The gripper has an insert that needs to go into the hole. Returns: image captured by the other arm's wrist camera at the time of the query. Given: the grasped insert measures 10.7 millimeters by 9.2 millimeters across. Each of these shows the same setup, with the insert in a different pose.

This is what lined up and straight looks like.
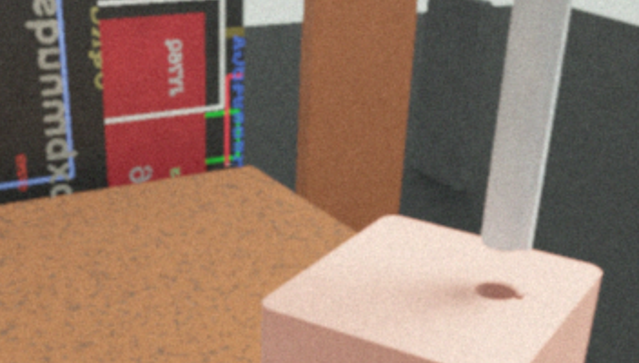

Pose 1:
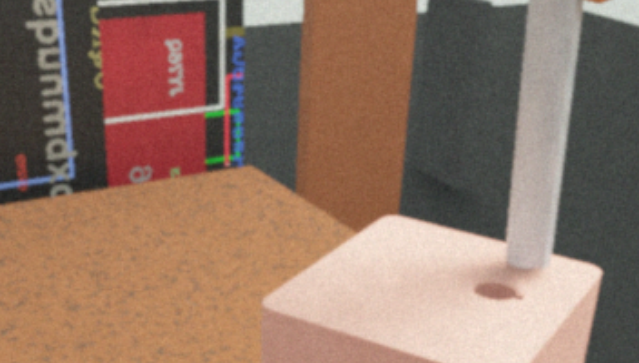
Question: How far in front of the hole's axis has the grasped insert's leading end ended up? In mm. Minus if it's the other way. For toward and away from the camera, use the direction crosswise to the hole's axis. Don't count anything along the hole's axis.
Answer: -14.4
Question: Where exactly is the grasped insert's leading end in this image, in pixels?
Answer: (525, 258)

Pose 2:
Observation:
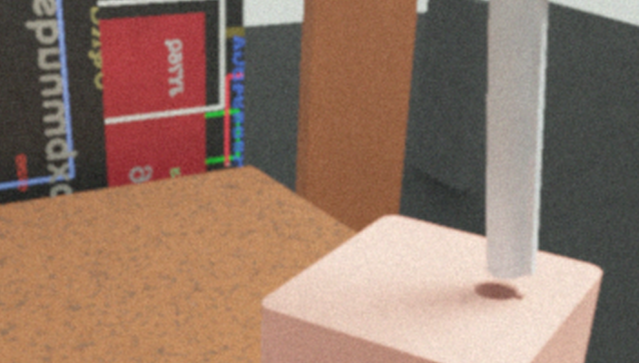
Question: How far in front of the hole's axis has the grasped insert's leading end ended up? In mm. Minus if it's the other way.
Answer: 0.4
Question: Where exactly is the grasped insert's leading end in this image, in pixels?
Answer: (507, 270)

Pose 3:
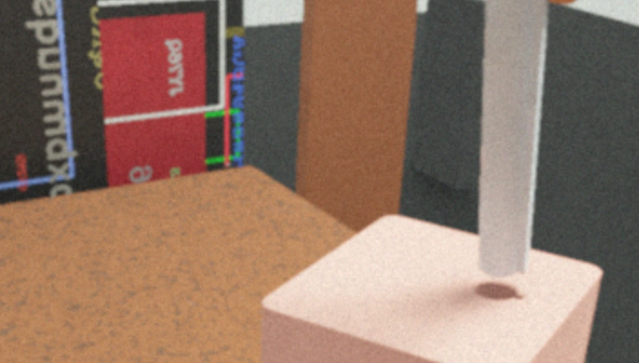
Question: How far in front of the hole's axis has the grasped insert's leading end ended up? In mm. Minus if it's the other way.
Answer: 0.0
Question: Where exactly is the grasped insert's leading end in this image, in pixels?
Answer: (499, 265)

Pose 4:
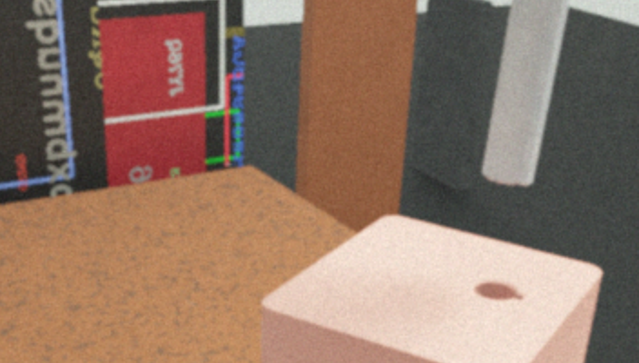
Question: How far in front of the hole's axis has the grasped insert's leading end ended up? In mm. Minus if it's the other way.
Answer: 1.4
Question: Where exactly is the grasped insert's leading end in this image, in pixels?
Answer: (504, 176)

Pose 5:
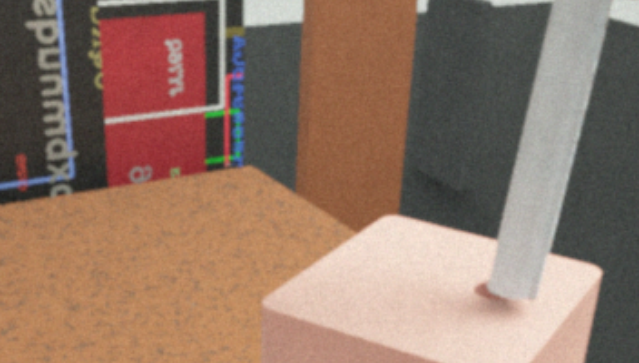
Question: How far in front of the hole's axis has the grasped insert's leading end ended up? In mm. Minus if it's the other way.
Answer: 7.9
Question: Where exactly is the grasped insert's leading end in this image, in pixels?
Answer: (508, 293)

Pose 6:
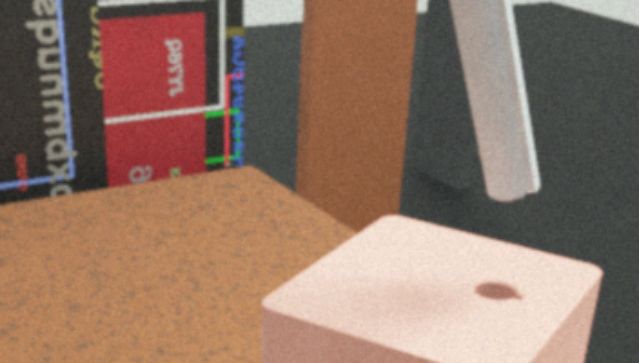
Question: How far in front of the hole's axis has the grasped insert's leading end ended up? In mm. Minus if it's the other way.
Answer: 0.0
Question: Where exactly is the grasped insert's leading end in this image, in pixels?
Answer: (510, 189)

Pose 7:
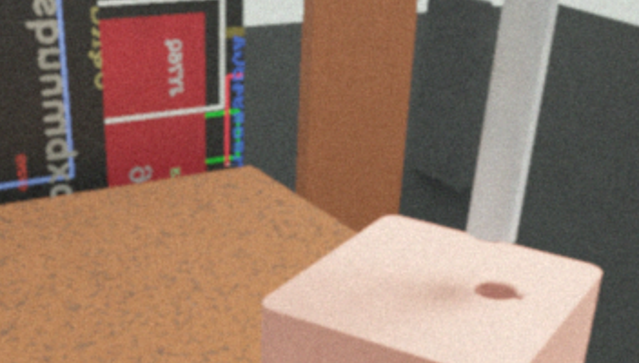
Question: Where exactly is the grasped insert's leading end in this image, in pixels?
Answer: (487, 236)
